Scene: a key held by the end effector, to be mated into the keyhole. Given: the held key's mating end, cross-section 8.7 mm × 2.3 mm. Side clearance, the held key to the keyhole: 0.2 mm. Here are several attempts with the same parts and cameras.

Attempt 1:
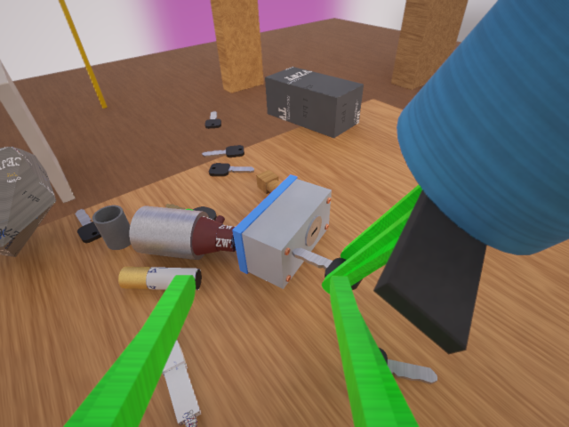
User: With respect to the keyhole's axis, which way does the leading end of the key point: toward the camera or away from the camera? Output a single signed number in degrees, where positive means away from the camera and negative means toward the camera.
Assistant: 3

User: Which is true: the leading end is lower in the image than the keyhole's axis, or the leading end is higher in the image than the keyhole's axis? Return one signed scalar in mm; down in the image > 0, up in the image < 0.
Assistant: 17

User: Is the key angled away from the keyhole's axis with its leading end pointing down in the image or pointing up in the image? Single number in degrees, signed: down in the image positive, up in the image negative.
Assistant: 0

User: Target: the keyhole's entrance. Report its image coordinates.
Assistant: (314, 231)

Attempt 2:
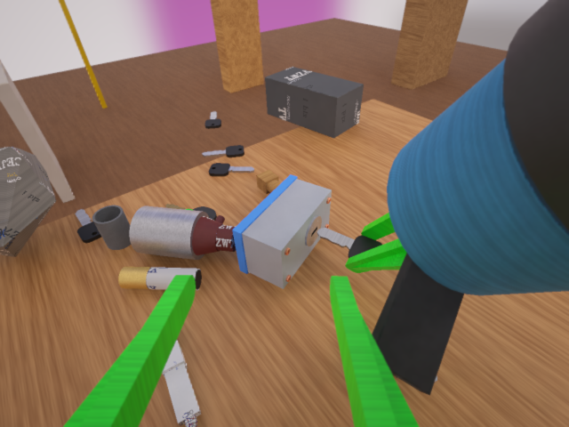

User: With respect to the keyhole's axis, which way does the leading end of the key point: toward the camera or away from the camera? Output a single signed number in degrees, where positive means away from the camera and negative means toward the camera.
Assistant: -2

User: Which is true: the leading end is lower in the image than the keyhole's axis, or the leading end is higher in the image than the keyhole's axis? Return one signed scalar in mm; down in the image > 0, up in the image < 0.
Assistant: -1

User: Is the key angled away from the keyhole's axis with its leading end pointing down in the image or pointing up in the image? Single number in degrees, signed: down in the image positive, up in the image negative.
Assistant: -2

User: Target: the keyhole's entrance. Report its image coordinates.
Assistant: (314, 231)

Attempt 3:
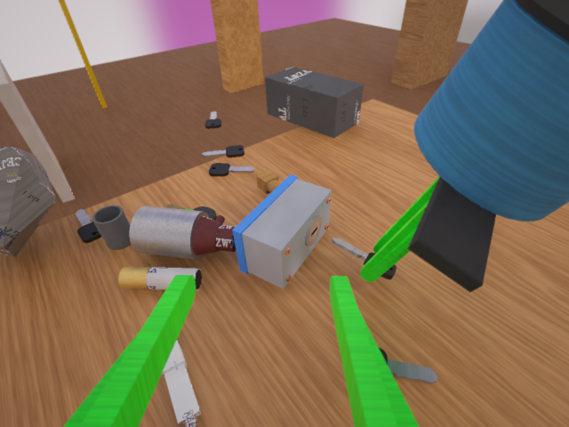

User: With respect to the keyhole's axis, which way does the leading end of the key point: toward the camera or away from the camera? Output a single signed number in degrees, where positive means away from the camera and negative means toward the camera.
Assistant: -8

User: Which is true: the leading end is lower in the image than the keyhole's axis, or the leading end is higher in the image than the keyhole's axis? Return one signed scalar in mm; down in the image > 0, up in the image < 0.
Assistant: 1

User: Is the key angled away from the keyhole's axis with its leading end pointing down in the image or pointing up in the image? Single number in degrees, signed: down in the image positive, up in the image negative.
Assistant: -7

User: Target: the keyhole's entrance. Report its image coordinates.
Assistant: (314, 231)

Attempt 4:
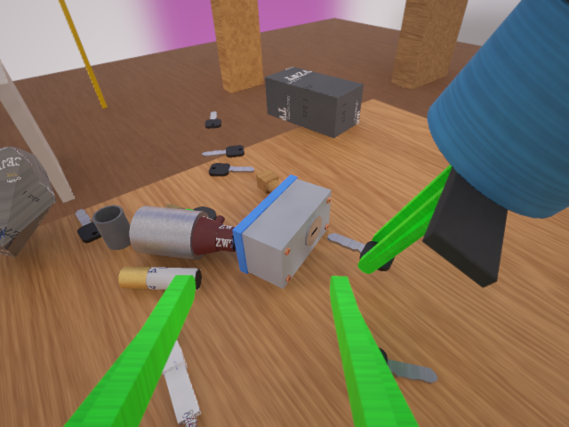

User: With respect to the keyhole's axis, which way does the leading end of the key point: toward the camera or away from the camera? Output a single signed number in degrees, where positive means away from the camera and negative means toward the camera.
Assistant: 0

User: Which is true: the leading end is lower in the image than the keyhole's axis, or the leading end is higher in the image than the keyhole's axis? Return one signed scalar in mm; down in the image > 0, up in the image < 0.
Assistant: 0

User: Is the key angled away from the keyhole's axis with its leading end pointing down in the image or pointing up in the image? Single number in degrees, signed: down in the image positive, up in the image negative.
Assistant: 0

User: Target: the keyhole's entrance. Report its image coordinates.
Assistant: (314, 231)

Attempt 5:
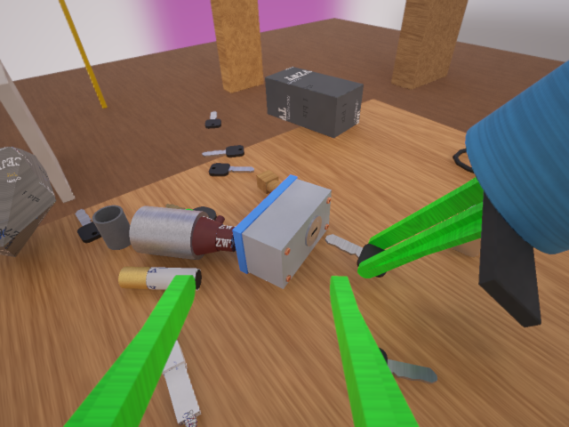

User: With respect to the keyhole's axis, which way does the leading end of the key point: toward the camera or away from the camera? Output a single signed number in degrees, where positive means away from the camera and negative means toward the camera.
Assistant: -12

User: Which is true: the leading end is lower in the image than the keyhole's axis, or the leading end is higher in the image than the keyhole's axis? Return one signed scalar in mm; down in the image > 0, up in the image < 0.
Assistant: 1

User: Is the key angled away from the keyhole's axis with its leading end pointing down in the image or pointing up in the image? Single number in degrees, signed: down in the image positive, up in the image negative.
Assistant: -4

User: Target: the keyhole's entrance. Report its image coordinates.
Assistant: (314, 231)
